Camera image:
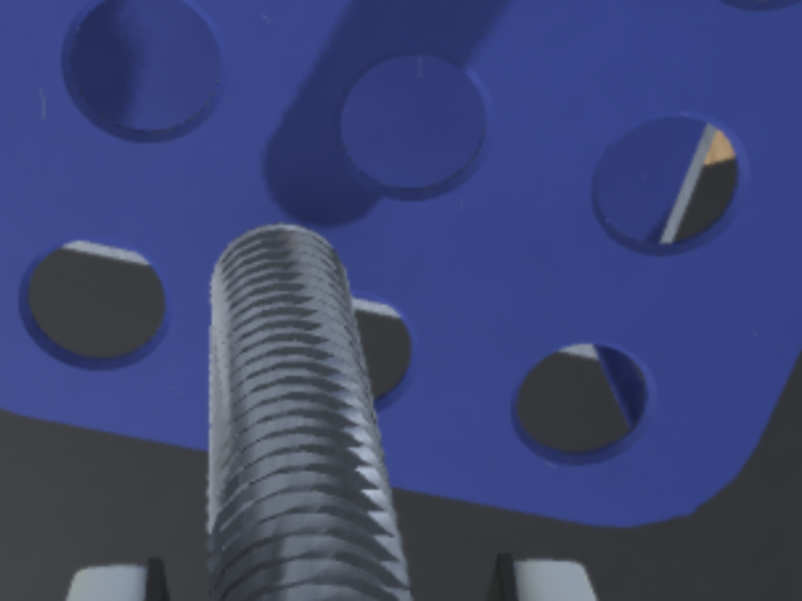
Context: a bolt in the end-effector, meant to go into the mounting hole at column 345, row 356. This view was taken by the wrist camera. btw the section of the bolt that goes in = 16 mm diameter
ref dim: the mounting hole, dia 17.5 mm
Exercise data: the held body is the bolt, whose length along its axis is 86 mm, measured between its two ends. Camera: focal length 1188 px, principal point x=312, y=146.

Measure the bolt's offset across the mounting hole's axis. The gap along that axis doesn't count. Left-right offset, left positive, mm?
7.8 mm
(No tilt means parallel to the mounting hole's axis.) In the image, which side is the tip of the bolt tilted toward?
Left
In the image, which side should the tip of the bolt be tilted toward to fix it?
Right
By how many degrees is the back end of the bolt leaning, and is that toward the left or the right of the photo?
3°, toward the right.
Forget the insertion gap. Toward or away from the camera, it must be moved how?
Away from the camera
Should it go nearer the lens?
No
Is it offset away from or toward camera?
Toward
